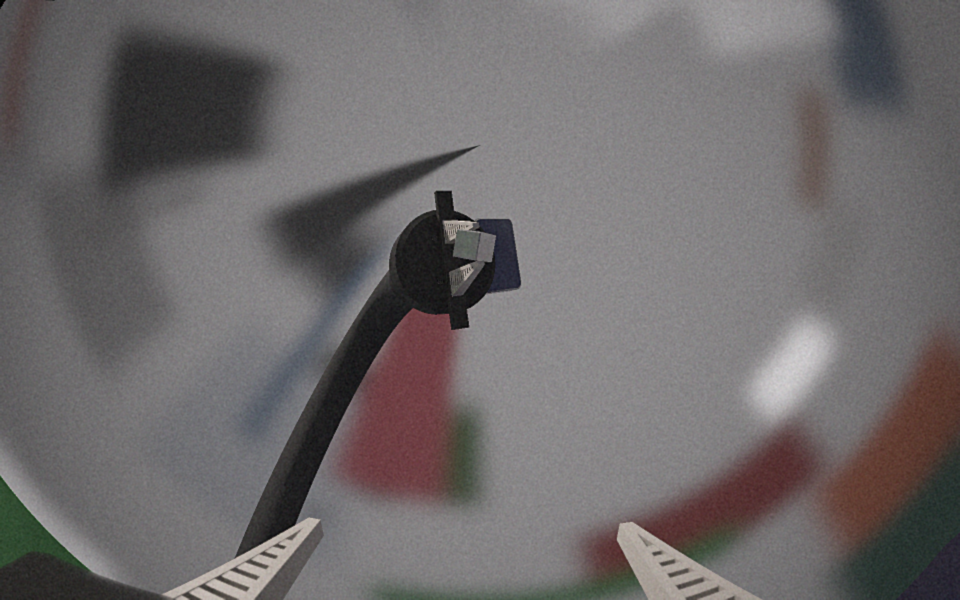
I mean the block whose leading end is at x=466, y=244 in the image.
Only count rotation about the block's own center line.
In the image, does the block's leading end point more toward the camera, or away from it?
Toward
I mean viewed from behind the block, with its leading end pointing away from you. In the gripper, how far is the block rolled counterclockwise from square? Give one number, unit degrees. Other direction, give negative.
19
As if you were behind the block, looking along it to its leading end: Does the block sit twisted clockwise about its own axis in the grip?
No
